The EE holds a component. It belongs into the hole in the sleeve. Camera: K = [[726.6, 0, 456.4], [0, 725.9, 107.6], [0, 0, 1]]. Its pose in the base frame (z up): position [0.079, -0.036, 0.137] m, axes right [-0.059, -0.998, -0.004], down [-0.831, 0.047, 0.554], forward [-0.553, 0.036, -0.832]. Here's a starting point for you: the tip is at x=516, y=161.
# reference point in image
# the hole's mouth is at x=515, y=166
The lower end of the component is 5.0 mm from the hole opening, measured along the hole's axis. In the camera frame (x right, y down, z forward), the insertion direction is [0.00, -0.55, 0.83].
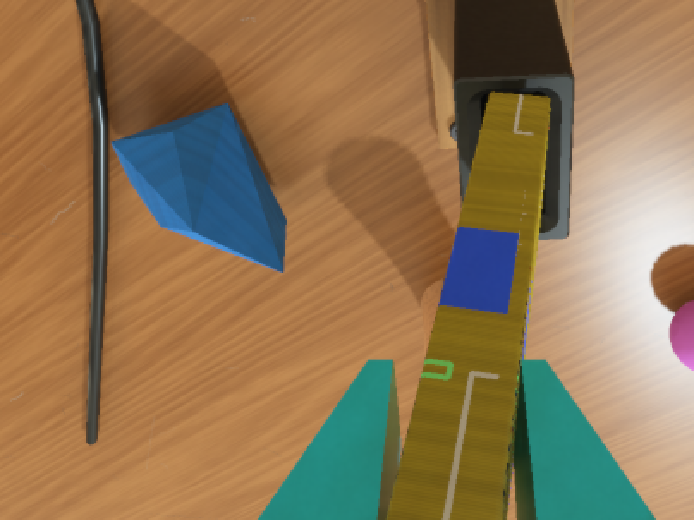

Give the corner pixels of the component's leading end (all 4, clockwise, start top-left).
x=489, y=91, x=551, y=97, x=540, y=222, x=485, y=216
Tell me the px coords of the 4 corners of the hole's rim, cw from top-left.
x=480, y=101, x=548, y=98, x=546, y=224, x=486, y=227
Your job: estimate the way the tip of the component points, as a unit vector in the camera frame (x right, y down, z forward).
[0.17, -0.56, 0.81]
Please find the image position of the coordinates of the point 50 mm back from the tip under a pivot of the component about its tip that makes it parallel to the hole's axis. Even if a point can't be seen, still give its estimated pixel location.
x=552, y=503
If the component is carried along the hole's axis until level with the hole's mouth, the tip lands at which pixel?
x=514, y=141
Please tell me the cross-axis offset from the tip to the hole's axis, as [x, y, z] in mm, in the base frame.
[-5.0, -0.1, 0.0]
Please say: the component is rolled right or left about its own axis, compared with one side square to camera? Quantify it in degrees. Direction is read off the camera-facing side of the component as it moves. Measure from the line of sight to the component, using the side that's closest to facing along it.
Left, 4.8°
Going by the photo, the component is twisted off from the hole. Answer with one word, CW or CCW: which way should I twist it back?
CCW
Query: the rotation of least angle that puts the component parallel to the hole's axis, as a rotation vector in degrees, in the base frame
[10, 1, 0]
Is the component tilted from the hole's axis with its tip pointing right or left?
Right
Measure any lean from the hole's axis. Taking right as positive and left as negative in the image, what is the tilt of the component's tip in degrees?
9.6°
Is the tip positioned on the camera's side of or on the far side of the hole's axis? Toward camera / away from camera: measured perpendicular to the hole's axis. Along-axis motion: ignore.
Camera's side
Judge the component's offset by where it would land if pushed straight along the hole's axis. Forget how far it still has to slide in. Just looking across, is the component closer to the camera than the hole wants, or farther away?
closer
